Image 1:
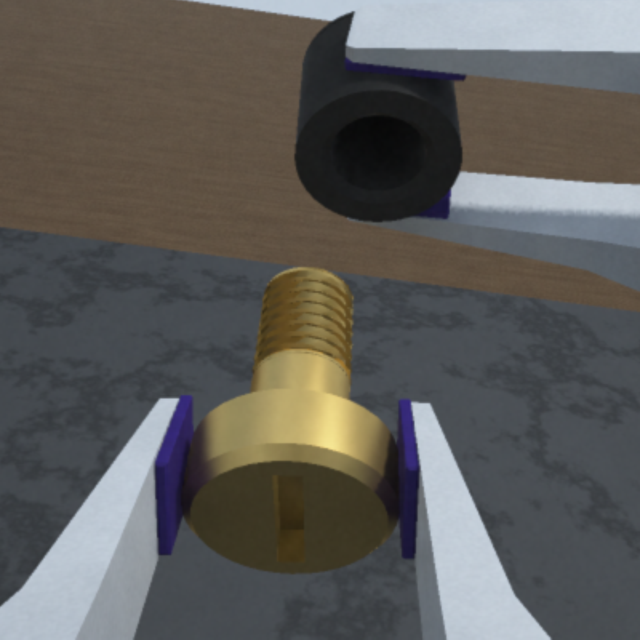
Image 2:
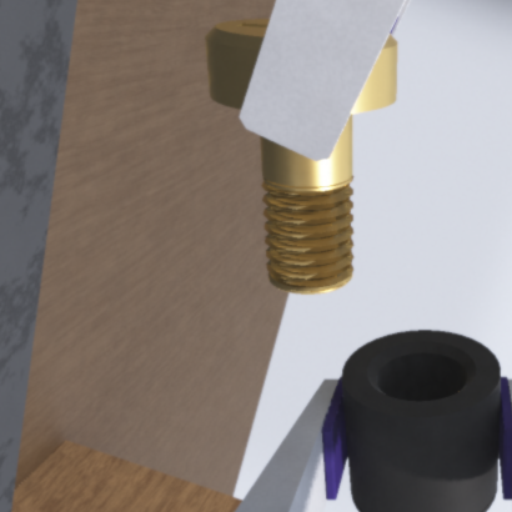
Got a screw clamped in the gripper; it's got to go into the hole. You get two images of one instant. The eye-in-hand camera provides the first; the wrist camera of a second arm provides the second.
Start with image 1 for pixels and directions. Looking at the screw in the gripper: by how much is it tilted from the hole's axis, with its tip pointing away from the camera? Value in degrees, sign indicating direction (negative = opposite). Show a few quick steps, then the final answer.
If it were straight, the screw would be seen about 47° from end-on
It's seen about 44° from end-on
Its rear end leans 47 - 44 = 3° nearer to the camera, so its tip points further from the camera
Final answer: 3
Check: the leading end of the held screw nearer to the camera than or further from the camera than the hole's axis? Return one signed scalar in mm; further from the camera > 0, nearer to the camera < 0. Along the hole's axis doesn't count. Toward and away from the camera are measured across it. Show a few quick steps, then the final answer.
Image 1: tip at (308, 298), hole at (378, 160)
Image 2: tip at (310, 277), hole at (421, 369)
Let g be the gap along the axis, d the offset away from image 1's camera, and s the offset to the right in image 1
s ≈ -14.3 mm
In image 1 it looks 29.6 mm out along the axis: 0.62 g + 0.78 d + 0.05 s = 29.6
In image 2 it looks 22.0 mm out along the axis: 0.84 g + 0.04 d - 0.54 s = 22.0
Solving: g = 15.7 mm, d = 26.4 mm
Final answer: 26.4
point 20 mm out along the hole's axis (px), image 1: (379, 224)
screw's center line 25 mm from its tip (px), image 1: (300, 386)
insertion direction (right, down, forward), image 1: [0.00, -0.68, 0.73]
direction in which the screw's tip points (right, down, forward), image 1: [0.01, -0.64, 0.77]
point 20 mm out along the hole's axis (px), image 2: (419, 289)
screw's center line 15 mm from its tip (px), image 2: (309, 216)
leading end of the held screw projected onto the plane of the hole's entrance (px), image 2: (316, 336)
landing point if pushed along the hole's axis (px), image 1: (311, 247)
